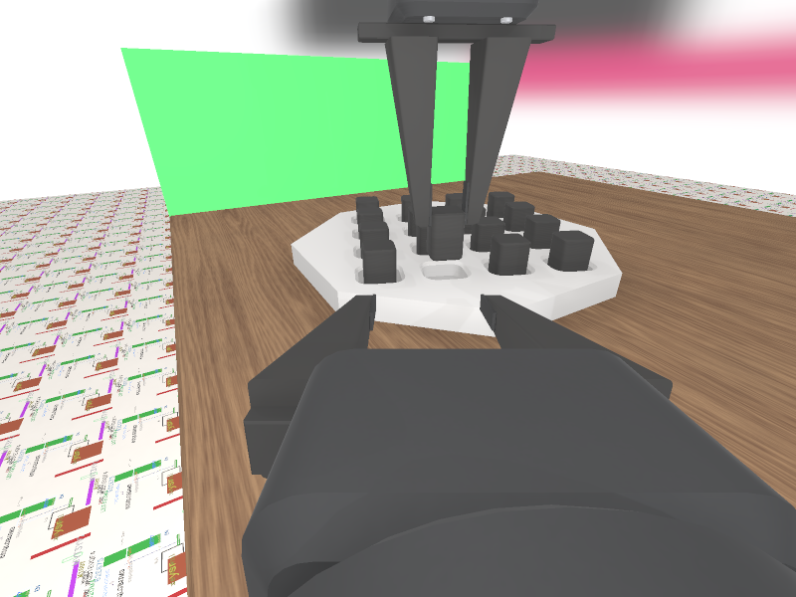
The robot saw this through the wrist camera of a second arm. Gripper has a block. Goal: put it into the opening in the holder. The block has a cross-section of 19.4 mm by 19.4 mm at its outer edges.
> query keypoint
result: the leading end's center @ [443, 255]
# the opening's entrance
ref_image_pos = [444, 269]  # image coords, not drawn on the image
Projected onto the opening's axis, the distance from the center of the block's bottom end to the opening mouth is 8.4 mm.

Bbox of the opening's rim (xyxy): [420, 260, 470, 279]
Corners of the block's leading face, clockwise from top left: [427, 251], [454, 249], [461, 259], [432, 261]
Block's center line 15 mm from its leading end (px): [444, 231]
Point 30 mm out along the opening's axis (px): [447, 222]
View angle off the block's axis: 69°
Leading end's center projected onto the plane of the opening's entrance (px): [443, 267]
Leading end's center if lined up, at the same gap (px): [445, 256]

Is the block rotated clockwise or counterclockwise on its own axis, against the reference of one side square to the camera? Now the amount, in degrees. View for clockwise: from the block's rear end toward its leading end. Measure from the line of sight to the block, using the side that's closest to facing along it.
Counterclockwise, 14°

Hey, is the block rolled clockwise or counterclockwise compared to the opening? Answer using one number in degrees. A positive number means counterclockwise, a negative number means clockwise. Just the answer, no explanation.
0

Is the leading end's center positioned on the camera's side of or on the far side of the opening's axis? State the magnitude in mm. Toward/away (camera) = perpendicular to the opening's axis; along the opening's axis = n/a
Far side, 2.7 mm

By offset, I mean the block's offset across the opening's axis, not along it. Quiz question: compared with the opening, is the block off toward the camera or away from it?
Away from it

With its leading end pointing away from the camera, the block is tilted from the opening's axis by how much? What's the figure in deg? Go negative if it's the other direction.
0

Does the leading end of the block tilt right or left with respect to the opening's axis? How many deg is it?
0°

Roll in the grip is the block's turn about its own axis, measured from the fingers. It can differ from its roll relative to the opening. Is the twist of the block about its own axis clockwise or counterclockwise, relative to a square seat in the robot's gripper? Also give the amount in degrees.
0°
